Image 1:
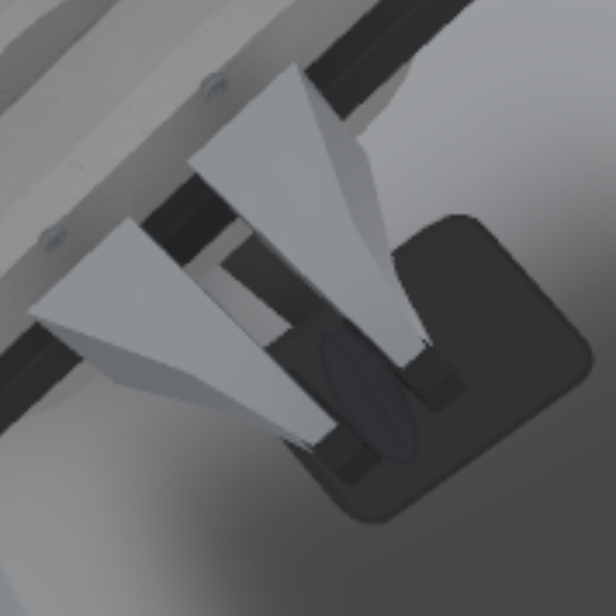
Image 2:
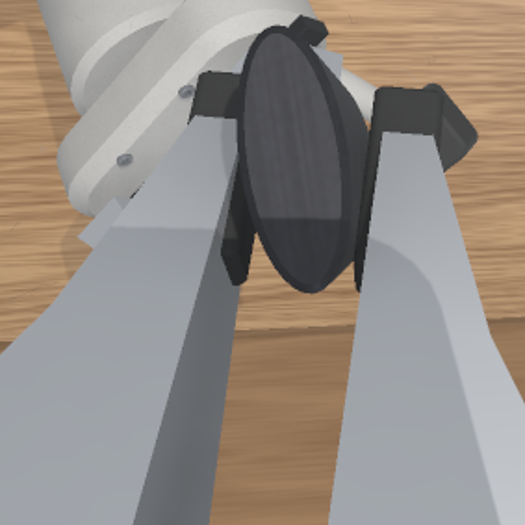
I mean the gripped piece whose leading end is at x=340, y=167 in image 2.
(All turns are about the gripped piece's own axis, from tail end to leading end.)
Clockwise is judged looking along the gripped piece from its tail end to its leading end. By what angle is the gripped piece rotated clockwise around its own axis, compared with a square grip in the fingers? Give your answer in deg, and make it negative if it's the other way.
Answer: -14
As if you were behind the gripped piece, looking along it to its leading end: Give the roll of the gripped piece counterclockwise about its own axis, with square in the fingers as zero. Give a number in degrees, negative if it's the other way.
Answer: 14
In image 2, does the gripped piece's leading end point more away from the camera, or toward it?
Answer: away
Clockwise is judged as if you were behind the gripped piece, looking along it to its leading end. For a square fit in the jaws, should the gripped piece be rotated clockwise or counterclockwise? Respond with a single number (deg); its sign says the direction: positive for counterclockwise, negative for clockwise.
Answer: -14
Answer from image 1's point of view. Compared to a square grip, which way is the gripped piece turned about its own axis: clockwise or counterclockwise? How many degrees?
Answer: clockwise, 14°
